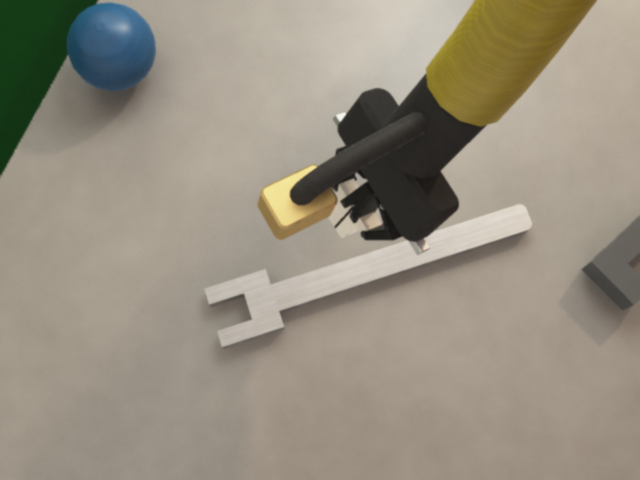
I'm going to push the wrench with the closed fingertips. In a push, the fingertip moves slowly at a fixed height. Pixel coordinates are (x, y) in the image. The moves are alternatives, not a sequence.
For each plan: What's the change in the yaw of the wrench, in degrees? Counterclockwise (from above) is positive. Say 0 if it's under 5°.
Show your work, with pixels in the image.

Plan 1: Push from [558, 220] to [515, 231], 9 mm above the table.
Center of mass: [358, 272]
The line of the push goes through the center of mass.
That leaves almost no lever to turn it.
Answer: 0

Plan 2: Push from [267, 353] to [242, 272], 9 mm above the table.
Center of mass: [358, 272]
Looking along the push, its line passes 92 mm left of the center of mass.
Pushing on the left turns it clockwise.
Answer: -24

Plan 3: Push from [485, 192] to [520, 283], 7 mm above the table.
Center of mass: [358, 272]
Looking along the push, its line passes 126 mm left of the center of mass.
Pushing on the left turns it clockwise.
Answer: -22

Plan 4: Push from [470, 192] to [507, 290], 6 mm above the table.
Center of mass: [358, 272]
Looking along the push, its line passes 113 mm left of the center of mass.
Pushing on the left turns it clockwise.
Answer: -24
